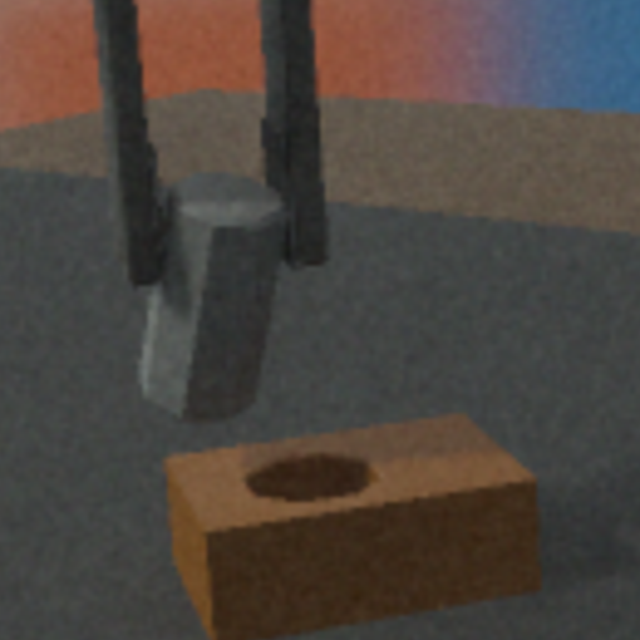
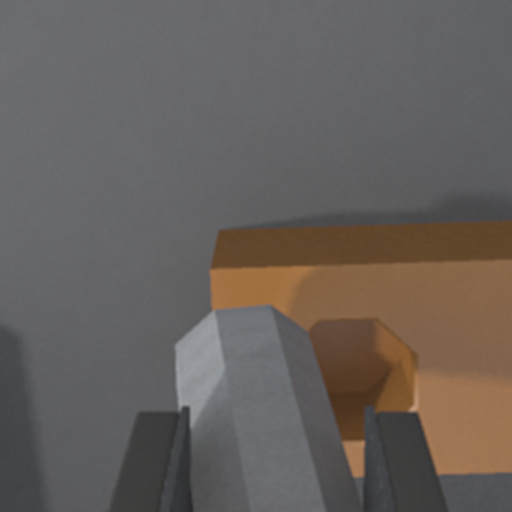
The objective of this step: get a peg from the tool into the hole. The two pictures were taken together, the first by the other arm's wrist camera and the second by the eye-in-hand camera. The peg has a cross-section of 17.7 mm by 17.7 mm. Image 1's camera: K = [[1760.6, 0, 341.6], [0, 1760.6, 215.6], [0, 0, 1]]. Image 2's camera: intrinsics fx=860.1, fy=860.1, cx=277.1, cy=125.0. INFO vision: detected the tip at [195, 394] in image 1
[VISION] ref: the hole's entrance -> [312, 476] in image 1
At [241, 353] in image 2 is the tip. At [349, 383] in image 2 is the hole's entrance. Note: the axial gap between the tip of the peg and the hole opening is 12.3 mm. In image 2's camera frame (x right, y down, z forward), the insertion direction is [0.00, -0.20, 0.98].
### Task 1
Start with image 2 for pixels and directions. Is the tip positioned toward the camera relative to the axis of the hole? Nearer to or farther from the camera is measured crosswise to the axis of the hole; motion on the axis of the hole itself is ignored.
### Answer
Yes

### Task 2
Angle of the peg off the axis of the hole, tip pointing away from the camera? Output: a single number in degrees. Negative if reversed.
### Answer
-16.5

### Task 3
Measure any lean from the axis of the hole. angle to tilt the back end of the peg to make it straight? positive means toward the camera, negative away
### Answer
+16.5°

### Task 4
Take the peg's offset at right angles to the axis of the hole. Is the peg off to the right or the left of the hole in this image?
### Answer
The left

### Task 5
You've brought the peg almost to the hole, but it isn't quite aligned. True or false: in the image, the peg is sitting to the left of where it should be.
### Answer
True

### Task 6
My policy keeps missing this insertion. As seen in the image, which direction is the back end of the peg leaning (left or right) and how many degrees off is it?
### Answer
Right, 9.4 degrees

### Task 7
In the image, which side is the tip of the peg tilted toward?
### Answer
Left
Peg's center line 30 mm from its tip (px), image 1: [223, 228]
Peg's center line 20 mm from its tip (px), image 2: [265, 472]
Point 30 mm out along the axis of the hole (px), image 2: [370, 508]
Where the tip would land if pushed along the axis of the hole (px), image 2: [244, 316]
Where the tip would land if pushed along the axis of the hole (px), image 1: [201, 467]
